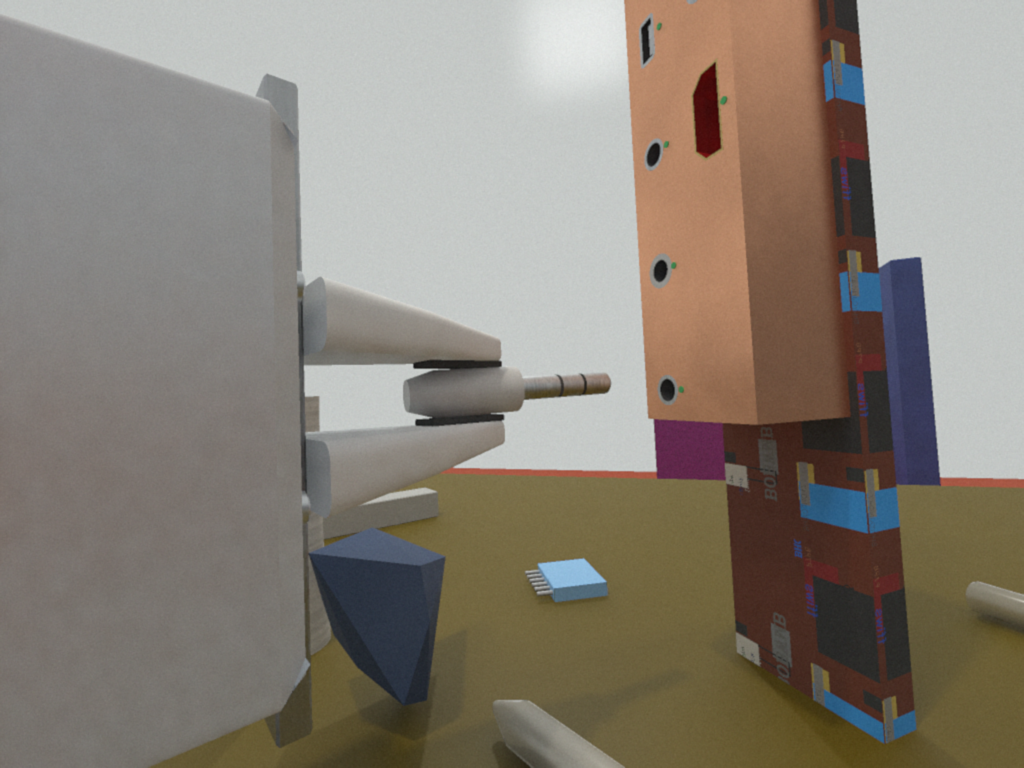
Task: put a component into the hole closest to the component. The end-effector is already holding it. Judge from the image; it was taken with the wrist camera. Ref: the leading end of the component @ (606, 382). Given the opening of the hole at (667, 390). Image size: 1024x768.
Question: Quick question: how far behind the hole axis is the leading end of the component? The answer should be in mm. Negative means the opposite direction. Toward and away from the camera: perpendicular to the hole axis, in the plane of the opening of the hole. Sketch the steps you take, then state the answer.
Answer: Tip at (606, 382), hole at (667, 390)
Gap along the axis ≈ 21.3 mm
Pushed straight in, it lands at (666, 380)
Its miss has a component of 1.0 px away from the viewer
Scale that way ≈ 2.15 px/mm
Offset = 1.0 / 2.15 = 0.5 mm
=> 0.5
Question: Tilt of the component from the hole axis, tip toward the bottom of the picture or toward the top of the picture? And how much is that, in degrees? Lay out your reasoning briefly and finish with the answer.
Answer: Tip at (606, 382)
50 mm back along its center line: (441, 393)
If it were straight, that would be at (438, 389)
The difference has a component of 4.8 px toward the bottom of the picture
At about 3.96 px/mm, that's 4.8 / 3.96 = 1.2 mm
Its tail end leans asin(1.2 / 50) = 1° that way, so its tip points toward the top of the picture
=> Up, 1°
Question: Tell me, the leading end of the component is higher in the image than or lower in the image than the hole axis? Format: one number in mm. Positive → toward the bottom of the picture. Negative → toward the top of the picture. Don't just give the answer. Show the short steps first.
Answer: Tip at (606, 382), hole at (667, 390)
Gap along the axis ≈ 21.3 mm
Pushed straight in, it lands at (666, 380)
Its miss has a component of 9.6 px toward the top of the picture
Scale that way ≈ 3.24 px/mm
Offset = 9.6 / 3.24 = 3.0 mm
=> -3.0
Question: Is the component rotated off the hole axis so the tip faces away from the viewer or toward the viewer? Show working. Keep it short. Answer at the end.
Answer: If it were straight, the component would be seen about 58° from end-on
It's seen about 54° from end-on
Its tail end leans 58 - 54 = 4° toward the viewer, so its tip points away from the viewer
=> Away
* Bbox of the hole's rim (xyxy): [660, 378, 675, 401]
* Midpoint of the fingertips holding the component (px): (494, 391)
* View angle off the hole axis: 51°
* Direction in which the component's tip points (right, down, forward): [0.91, -0.04, 0.42]
